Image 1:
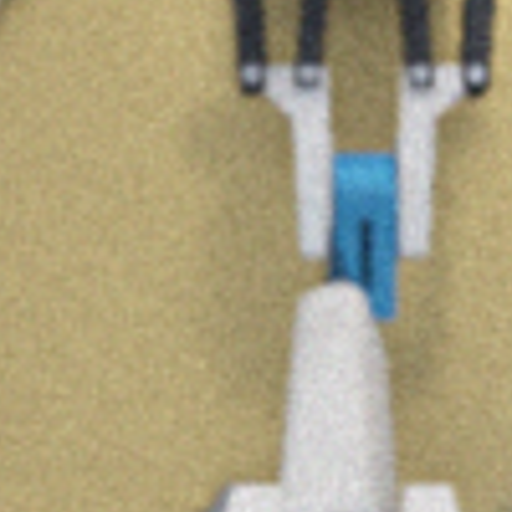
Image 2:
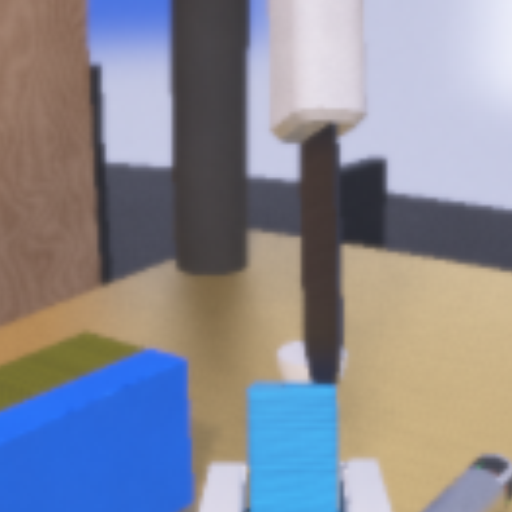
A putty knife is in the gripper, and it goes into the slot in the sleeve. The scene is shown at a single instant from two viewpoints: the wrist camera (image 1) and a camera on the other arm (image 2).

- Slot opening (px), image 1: (365, 257)
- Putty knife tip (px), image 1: (341, 256)
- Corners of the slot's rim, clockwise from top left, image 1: (360, 217), (371, 217), (371, 297), (359, 297)
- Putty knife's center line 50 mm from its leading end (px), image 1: (341, 334)
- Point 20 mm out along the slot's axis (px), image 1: (367, 285)
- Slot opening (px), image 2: (291, 384)
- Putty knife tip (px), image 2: (323, 383)
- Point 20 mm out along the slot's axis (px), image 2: (289, 282)
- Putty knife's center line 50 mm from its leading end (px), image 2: (317, 132)
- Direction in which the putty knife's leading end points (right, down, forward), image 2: [0.02, 1.00, 0.03]
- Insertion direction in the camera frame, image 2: [0.02, 1.00, 0.03]
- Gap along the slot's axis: 0 mm
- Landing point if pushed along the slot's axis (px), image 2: (323, 384)
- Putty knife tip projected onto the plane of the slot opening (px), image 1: (341, 256)
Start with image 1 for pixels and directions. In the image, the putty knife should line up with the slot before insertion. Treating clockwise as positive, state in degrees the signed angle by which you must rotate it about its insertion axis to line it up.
+18°
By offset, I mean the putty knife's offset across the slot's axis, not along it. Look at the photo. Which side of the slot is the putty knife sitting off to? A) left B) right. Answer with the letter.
A
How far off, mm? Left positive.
6 mm
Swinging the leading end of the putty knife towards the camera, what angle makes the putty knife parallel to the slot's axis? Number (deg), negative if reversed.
0
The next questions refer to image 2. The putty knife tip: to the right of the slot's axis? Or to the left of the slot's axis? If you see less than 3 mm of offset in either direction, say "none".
Right
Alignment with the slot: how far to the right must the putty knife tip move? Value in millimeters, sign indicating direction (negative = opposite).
-6
